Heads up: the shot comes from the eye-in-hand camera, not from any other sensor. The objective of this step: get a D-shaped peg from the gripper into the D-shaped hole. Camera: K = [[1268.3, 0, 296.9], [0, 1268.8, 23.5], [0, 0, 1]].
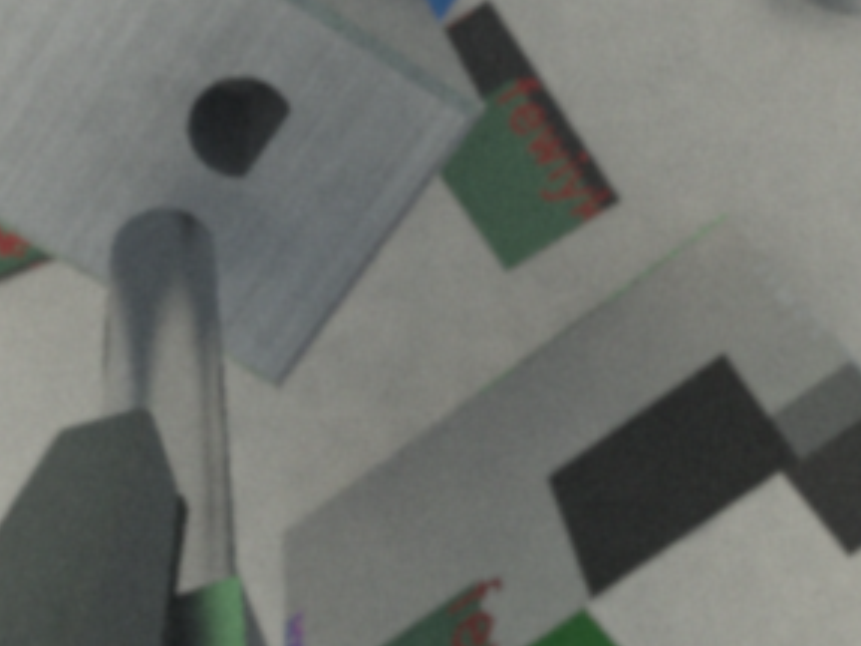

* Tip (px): [163, 253]
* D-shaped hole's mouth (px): [240, 127]
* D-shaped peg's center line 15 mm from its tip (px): [162, 354]
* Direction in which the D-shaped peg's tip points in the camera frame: [-0.09, -0.37, 0.92]
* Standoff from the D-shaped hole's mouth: 11.1 mm
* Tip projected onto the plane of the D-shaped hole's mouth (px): [172, 206]
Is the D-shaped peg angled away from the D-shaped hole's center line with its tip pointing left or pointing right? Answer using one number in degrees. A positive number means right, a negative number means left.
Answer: -5
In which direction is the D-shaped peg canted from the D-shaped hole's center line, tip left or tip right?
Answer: Left
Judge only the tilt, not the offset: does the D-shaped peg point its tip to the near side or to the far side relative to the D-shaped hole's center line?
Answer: Near side
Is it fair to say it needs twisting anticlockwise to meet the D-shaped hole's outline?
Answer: Yes
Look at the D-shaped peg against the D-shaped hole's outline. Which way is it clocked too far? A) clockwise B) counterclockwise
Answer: A
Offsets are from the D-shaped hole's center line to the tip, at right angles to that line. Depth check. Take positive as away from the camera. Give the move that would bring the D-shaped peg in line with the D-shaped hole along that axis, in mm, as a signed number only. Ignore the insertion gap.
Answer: -9.1
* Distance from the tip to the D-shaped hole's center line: 10.7 mm
